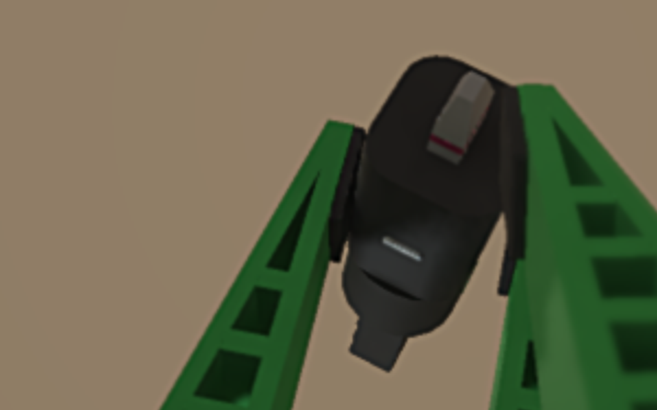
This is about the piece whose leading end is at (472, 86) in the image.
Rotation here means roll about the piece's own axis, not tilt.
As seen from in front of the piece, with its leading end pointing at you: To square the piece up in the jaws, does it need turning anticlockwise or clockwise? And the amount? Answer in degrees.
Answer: 14.3° anticlockwise
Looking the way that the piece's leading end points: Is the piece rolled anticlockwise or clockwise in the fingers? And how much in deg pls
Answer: 14.3° anticlockwise
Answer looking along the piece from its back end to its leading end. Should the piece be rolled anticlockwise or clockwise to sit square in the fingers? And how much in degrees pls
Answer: 14.3° clockwise
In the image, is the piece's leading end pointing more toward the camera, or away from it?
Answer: Toward
